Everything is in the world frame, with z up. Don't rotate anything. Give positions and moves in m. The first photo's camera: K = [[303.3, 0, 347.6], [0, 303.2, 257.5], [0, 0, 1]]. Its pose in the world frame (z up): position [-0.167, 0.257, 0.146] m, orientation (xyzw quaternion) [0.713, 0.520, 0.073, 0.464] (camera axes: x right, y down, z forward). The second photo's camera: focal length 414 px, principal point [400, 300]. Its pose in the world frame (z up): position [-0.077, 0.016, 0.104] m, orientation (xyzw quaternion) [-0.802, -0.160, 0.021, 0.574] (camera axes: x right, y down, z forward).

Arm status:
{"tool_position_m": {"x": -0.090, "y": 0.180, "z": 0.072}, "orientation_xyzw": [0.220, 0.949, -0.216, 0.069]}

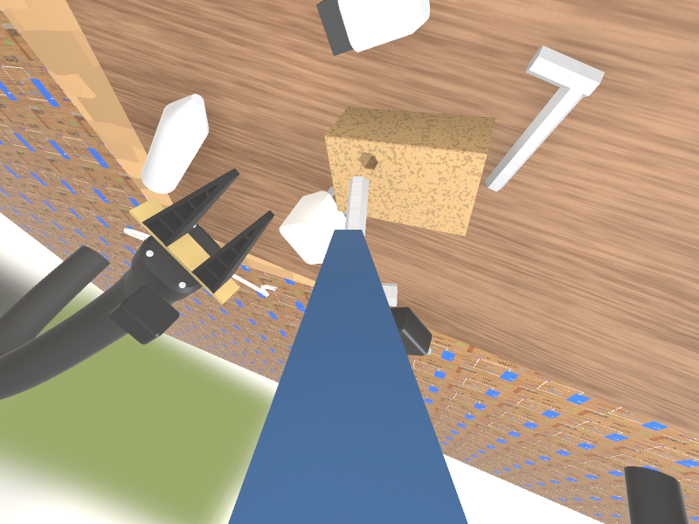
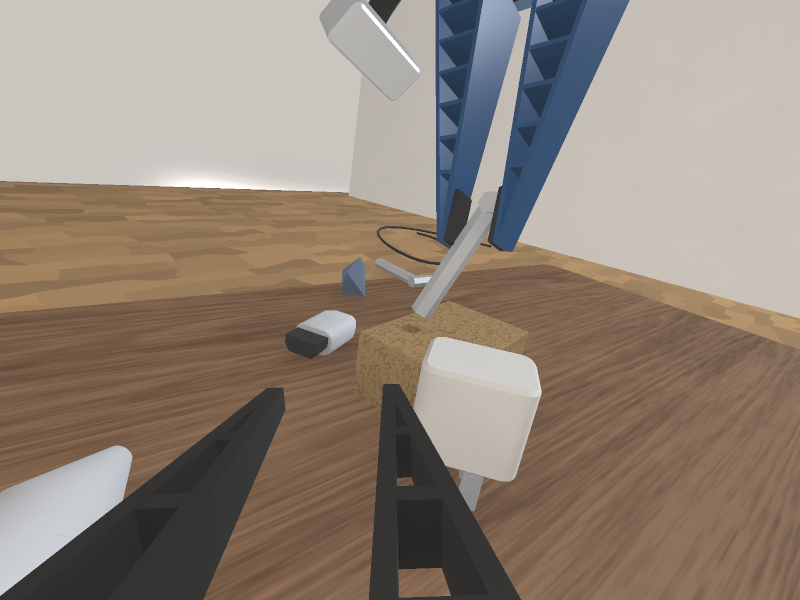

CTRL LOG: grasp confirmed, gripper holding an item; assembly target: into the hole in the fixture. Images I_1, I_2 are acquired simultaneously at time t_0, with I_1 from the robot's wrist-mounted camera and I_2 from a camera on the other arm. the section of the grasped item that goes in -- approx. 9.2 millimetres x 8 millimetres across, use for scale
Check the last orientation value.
[0.220, 0.949, -0.216, 0.069]
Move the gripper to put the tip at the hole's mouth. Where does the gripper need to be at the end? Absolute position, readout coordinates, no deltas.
{"x": -0.094, "y": 0.183, "z": 0.063}
